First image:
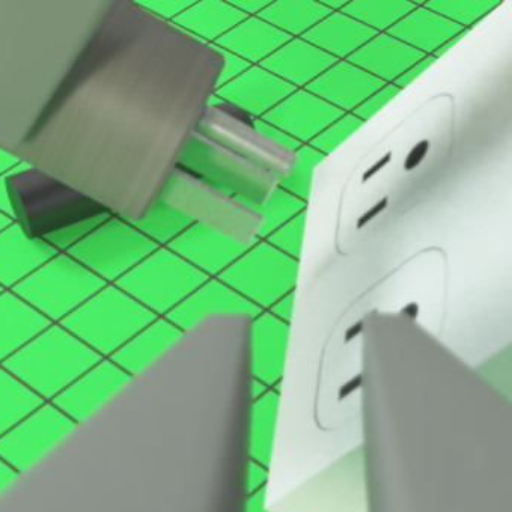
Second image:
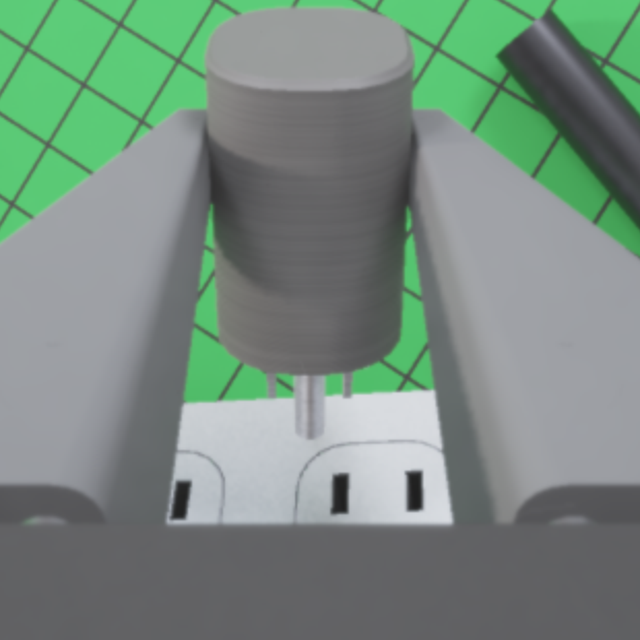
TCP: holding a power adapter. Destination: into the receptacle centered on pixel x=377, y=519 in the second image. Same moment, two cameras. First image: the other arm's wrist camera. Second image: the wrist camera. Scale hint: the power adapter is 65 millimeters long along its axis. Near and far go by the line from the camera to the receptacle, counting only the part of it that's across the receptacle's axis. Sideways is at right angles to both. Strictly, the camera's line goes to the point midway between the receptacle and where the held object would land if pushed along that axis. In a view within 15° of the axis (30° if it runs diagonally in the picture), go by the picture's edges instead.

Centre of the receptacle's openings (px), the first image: (393, 173)
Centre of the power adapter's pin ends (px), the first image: (276, 190)
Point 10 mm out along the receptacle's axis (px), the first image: (351, 142)
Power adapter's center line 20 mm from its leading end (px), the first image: (173, 134)
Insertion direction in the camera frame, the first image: [0.76, 0.49, 0.42]
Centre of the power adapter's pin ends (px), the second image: (309, 407)
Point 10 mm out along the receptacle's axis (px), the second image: (370, 485)
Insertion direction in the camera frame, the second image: [0.15, 0.76, 0.63]
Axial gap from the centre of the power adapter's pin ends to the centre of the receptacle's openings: 16.6 mm
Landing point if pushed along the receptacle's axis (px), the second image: (323, 464)
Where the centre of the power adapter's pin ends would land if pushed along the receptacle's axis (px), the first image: (349, 241)
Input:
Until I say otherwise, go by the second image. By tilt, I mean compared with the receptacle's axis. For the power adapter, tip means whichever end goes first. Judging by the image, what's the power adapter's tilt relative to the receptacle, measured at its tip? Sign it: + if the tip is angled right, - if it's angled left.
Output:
-11°
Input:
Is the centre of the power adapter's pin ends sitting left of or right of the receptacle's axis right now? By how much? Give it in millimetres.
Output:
6.8 mm left
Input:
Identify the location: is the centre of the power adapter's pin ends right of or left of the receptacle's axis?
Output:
Left
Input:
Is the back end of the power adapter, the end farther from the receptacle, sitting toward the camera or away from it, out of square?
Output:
Away from it
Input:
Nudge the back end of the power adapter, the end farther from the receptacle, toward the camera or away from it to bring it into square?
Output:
Toward the camera
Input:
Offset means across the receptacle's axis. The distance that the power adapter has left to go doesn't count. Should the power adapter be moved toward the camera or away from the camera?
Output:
toward the camera
